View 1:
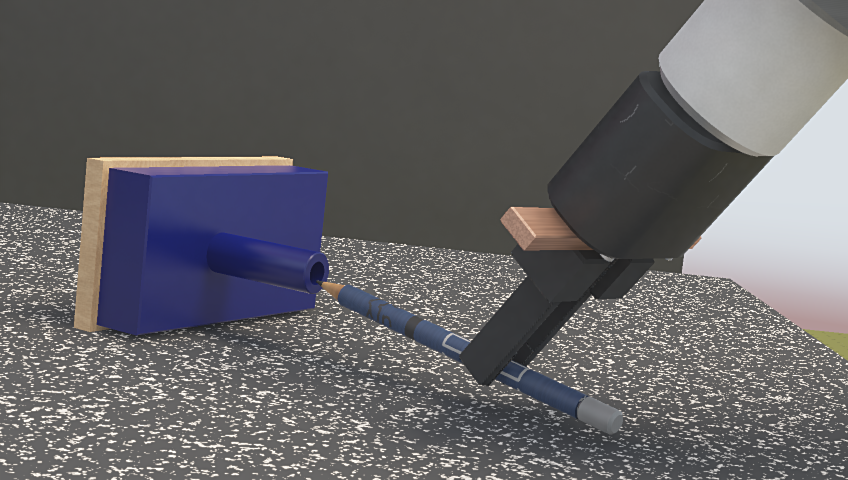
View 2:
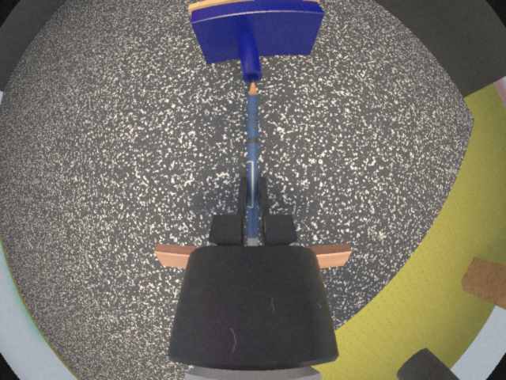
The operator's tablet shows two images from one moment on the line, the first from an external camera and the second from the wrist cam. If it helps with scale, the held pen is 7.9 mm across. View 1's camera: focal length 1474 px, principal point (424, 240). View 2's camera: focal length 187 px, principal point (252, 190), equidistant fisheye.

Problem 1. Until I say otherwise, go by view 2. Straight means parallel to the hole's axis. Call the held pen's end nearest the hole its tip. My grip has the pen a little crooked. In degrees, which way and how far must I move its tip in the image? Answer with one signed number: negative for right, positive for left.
8°

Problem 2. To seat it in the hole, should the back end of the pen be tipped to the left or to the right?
right

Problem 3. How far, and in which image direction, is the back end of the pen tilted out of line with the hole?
8° to the left

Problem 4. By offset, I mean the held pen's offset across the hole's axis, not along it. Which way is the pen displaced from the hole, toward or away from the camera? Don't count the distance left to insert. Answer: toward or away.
away

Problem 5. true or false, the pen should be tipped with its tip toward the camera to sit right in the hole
false
